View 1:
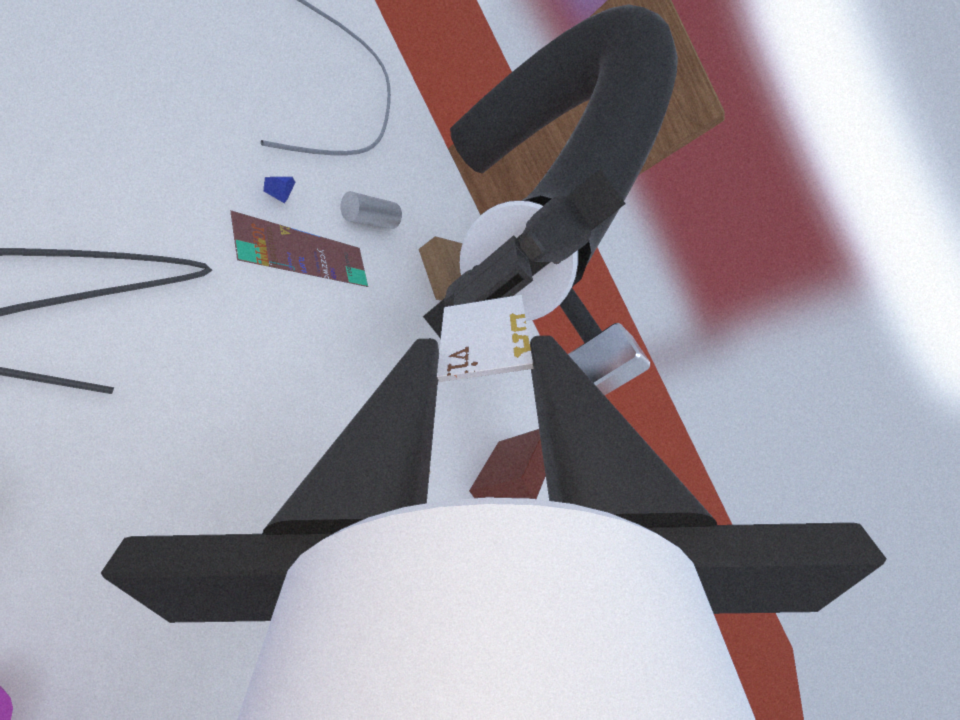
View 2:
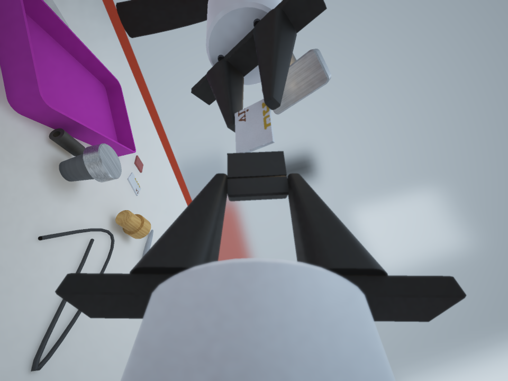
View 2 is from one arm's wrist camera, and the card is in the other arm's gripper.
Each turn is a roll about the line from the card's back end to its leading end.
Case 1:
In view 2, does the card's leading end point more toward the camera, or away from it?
Toward

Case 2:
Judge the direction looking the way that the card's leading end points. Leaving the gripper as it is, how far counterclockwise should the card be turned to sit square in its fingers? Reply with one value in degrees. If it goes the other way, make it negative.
-9
